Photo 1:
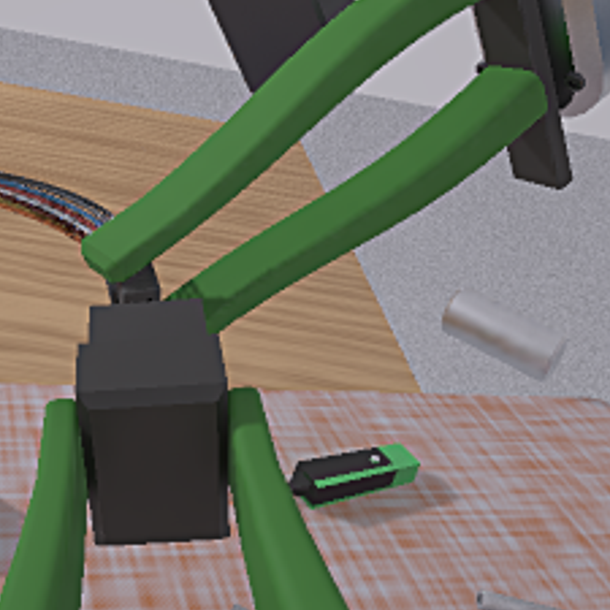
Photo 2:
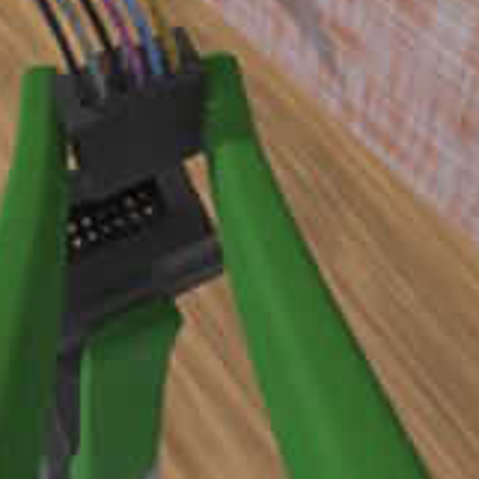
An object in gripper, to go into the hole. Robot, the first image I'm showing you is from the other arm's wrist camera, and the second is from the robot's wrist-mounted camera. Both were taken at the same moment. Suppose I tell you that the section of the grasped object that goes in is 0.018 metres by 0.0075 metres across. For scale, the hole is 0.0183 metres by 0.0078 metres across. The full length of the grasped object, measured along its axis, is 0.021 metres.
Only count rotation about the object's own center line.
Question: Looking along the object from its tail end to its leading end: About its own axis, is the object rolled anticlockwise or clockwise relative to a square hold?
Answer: Anticlockwise
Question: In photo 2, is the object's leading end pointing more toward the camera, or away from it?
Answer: Away
